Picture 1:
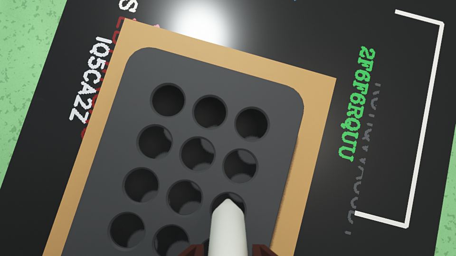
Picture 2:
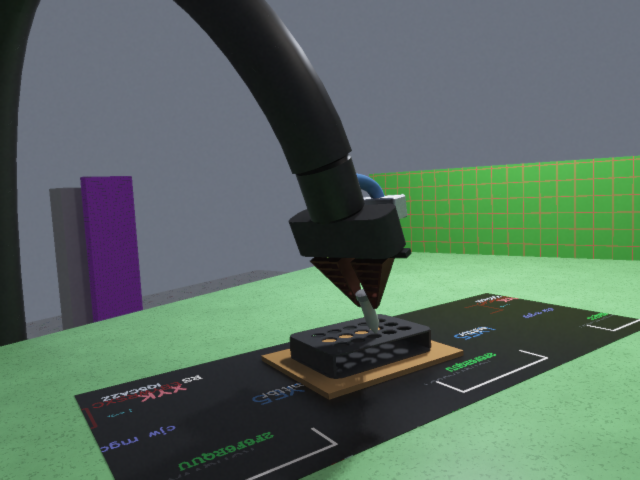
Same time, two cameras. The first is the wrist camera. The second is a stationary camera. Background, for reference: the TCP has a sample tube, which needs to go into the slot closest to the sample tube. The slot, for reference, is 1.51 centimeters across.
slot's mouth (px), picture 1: (228, 210)
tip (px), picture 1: (228, 201)
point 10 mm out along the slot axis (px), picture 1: (228, 216)
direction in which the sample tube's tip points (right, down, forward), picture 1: [0.00, -0.27, 0.96]
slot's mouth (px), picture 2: (373, 335)
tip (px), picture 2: (376, 332)
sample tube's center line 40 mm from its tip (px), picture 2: (365, 299)
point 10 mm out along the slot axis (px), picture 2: (373, 326)
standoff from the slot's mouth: 2 mm
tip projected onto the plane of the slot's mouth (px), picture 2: (376, 334)
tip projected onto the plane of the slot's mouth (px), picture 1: (227, 201)
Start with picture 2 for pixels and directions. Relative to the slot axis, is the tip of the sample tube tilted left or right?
right
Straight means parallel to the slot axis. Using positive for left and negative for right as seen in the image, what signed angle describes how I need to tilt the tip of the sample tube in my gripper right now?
13°
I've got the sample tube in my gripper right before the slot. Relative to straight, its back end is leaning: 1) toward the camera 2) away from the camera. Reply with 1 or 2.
1
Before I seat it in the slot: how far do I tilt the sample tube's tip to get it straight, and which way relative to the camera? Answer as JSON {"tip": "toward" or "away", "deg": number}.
{"tip": "toward", "deg": 17}
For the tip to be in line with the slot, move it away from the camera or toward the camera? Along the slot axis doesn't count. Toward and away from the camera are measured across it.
toward
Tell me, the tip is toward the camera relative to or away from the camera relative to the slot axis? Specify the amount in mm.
away, 4 mm
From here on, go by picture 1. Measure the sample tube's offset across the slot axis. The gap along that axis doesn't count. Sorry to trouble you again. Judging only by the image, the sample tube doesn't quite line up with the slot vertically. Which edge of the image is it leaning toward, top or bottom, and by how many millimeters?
Top, 4 mm
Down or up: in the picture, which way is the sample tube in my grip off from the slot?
up
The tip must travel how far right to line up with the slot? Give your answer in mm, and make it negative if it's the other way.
0
